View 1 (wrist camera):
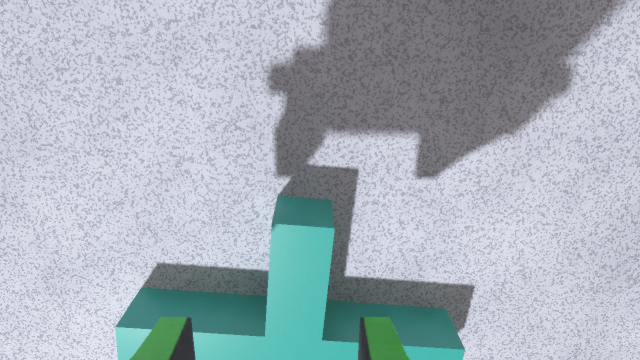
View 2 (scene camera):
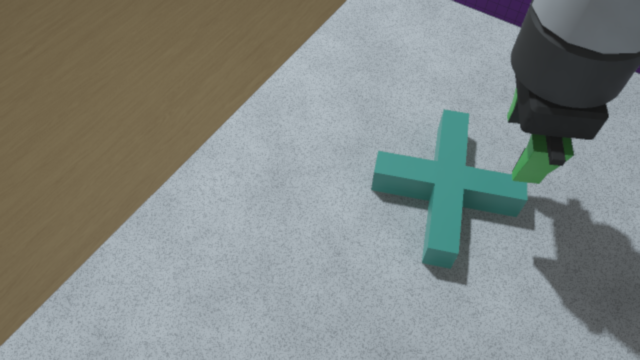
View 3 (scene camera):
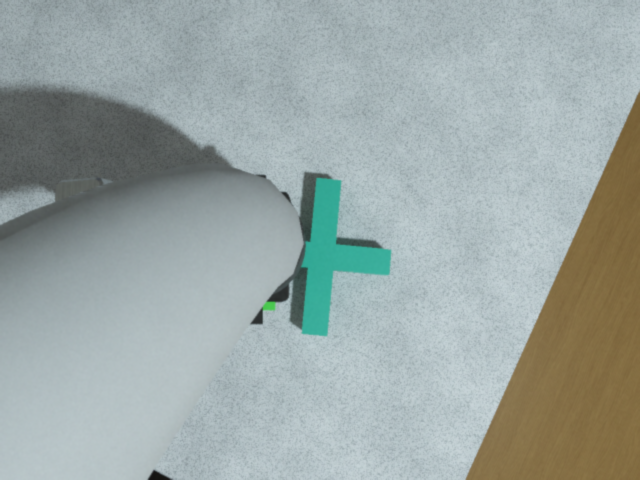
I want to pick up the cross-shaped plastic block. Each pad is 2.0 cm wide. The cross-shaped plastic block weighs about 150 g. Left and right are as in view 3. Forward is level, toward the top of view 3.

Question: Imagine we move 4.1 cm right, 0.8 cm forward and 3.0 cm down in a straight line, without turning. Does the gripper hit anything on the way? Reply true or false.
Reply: false
